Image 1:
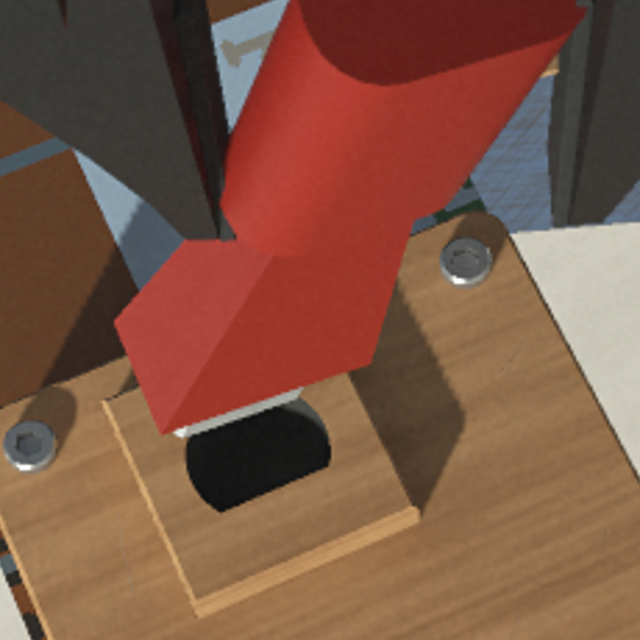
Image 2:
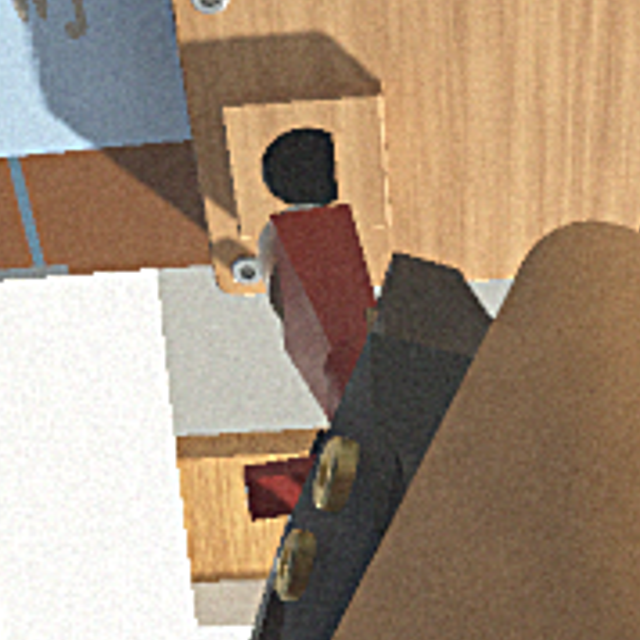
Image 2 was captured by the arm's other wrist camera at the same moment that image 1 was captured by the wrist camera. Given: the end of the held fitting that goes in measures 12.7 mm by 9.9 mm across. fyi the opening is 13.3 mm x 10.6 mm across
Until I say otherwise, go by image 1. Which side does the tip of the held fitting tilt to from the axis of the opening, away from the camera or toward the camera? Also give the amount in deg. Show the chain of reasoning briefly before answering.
Tip at (221,381)
50 mm back along its center line: (361,138)
If it were straight, that would be at (146,60)
The difference has a component of 103.6 px toward the camera
At about 14.25 px/mm, that's 103.6 / 14.25 = 7.3 mm
Its back end leans asin(7.3 / 50) = 8° that way, so its tip points away from the camera
=> Away, 8°
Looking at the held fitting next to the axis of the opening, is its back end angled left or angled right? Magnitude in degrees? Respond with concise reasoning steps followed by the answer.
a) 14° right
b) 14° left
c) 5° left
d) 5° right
Tip at (221,381)
50 mm back along its center line: (361,138)
If it were straight, that would be at (146,60)
The difference has a component of 192.0 px right
At about 16.24 px/mm, that's 192.0 / 16.24 = 11.8 mm
Its back end leans asin(11.8 / 50) = 14° that way, so its tip points left
=> a
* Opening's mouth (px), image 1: (258,453)
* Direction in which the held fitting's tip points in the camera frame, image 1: [-0.26, 0.24, 0.93]
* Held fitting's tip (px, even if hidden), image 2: (304,248)
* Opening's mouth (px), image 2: (307,168)
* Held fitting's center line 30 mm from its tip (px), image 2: (345,345)
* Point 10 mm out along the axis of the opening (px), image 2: (306,206)
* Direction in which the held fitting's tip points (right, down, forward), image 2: [-0.18, -0.45, 0.87]
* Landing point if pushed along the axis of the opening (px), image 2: (307,179)
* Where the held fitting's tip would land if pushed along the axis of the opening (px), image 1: (239,458)
